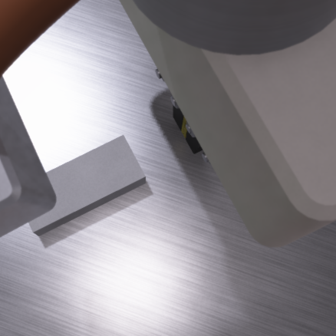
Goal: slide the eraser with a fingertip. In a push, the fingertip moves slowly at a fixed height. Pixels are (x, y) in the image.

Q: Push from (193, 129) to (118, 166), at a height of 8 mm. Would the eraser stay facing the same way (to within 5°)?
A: Yes
